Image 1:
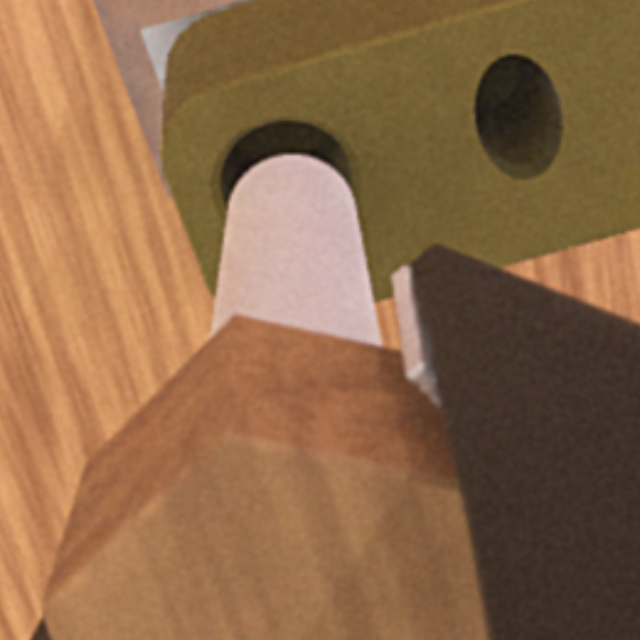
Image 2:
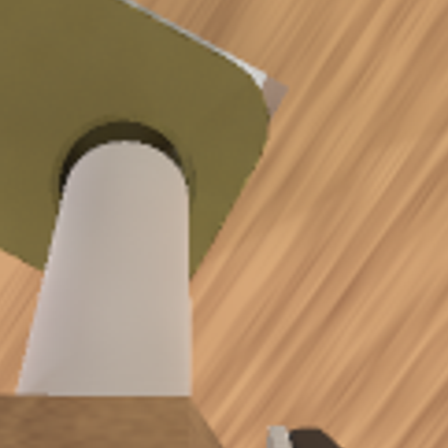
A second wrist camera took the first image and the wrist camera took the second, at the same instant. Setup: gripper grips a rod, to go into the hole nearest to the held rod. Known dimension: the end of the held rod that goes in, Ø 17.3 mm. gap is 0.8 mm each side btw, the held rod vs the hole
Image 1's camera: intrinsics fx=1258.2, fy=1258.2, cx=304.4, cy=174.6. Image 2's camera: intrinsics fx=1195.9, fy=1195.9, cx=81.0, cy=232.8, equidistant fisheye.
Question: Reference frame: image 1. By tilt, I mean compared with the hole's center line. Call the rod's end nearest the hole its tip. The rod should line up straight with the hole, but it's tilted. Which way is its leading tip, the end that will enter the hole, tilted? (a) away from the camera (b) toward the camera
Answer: a
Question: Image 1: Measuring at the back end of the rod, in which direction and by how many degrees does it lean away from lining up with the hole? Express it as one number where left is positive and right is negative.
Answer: +2°
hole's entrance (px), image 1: (286,184)
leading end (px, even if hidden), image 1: (292,214)
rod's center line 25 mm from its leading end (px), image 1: (293,279)
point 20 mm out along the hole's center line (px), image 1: (296,257)
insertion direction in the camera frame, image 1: [-0.08, -0.46, 0.89]
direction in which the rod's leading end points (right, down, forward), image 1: [-0.02, -0.27, 0.96]
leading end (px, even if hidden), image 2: (126,197)
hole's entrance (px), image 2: (123,185)
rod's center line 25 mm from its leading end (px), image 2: (117,276)
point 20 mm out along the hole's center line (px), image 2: (132,214)
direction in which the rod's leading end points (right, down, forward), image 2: [0.08, -0.40, 0.91]
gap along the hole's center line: 8.9 mm
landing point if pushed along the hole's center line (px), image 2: (122,185)
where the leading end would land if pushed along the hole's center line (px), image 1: (287,184)
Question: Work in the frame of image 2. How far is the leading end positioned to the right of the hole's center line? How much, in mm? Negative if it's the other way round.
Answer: -0.2
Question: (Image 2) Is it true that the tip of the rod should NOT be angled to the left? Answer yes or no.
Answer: no
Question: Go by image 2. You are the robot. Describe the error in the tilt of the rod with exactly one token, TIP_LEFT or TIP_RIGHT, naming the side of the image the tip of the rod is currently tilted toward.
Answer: TIP_RIGHT
